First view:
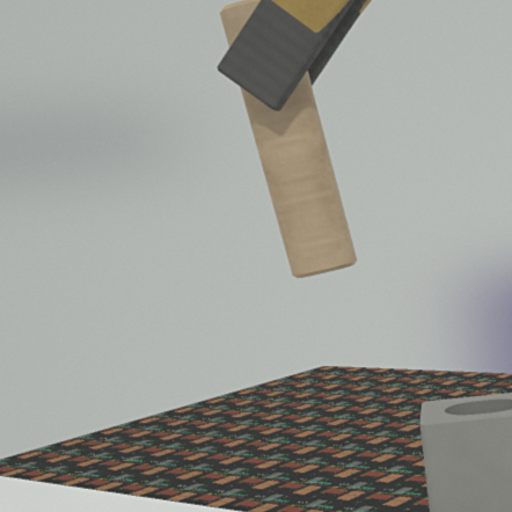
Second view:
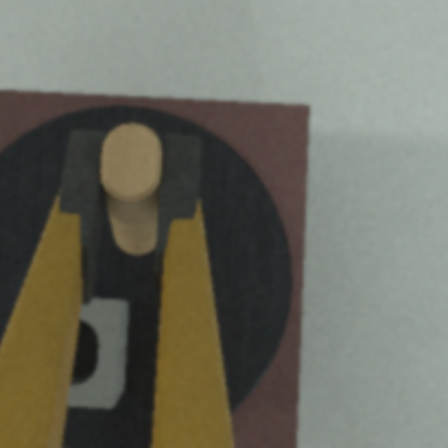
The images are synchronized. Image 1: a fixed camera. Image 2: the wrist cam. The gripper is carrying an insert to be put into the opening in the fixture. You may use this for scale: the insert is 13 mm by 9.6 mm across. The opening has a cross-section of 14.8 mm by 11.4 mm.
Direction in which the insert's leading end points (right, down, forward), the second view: [0.02, 0.26, 0.97]
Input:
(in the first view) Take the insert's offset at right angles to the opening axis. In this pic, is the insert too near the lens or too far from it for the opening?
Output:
Too far
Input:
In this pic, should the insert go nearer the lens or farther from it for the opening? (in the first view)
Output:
Nearer
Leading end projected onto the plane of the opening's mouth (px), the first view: (343, 405)
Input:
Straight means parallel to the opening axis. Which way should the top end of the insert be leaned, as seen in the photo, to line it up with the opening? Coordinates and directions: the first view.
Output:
Right
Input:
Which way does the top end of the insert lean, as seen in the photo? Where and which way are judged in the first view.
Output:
Left
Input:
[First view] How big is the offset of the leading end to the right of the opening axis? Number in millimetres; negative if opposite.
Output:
-27.0
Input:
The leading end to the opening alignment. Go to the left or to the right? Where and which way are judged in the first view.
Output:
Right
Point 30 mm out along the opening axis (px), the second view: (59, 359)
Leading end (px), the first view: (325, 271)
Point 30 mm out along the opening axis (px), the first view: (467, 249)
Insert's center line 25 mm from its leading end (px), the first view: (291, 143)
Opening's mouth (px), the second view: (73, 352)
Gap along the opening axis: 27.2 mm
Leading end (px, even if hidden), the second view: (138, 223)
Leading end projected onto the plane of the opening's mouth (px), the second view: (142, 230)
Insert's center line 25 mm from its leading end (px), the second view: (135, 196)
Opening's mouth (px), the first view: (483, 406)
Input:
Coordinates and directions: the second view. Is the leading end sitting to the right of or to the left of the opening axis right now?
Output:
Right
